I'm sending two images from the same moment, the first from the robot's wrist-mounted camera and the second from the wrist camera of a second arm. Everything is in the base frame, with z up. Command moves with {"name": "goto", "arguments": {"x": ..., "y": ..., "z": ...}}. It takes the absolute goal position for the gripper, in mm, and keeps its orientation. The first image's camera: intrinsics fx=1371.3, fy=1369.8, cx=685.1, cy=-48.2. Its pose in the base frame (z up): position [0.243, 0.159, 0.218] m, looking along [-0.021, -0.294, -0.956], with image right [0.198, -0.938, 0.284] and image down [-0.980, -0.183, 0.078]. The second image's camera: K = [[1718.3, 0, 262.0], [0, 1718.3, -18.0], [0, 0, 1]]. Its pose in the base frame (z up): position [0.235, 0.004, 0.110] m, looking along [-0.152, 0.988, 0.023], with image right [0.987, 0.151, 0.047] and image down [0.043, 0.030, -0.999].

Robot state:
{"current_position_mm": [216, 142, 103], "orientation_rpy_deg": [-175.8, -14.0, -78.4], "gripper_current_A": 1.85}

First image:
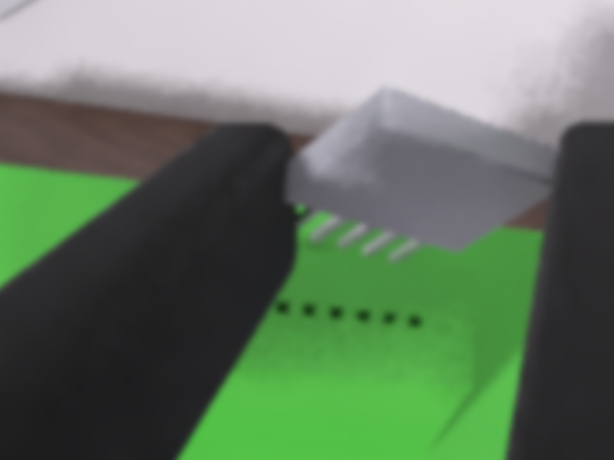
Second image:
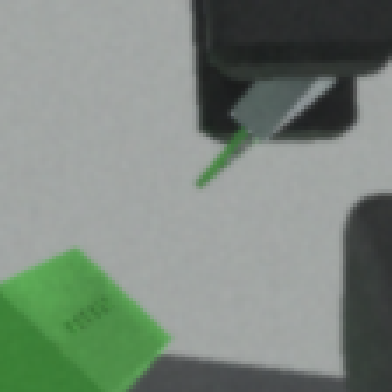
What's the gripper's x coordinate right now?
216
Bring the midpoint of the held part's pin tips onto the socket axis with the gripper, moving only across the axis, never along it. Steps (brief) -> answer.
Now at [216, 142, 103]
Move by [0, -4, 0]
x: 216 + 0 = 216
y: 142 - 4 = 138
z: 103 + 0 = 103
Answer: {"name": "goto", "arguments": {"x": 216, "y": 138, "z": 103}}
